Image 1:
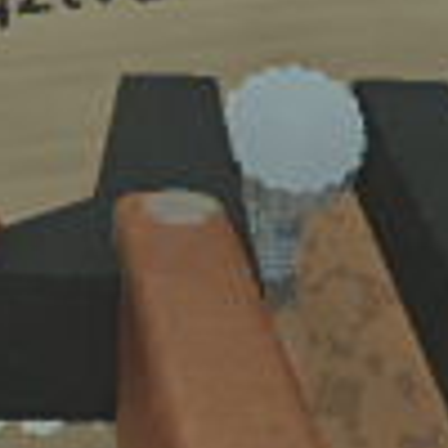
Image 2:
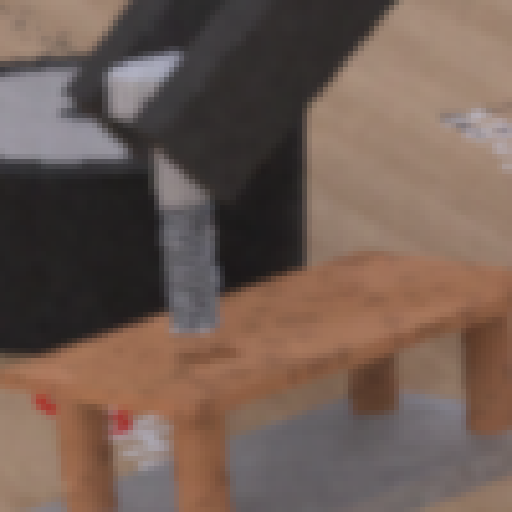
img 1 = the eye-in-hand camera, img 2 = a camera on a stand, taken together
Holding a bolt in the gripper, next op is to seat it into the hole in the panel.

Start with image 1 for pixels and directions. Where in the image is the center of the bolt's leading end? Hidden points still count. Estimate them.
[267, 257]

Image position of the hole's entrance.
[261, 281]

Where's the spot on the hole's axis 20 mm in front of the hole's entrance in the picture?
[282, 179]

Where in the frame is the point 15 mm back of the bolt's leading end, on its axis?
[283, 180]

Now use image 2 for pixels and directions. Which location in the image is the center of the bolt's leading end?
[195, 328]

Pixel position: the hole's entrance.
[211, 353]

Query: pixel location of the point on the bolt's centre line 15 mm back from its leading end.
[181, 166]

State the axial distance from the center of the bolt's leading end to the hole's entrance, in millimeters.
2.5

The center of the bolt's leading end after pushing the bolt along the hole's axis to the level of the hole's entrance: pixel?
[198, 354]

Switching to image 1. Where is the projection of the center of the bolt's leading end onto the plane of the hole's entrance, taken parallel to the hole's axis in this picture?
[265, 269]

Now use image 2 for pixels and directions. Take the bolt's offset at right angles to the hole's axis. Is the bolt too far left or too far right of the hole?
left

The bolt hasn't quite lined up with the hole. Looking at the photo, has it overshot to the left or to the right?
It has overshot to the left.

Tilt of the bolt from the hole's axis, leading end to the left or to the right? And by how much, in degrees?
0°
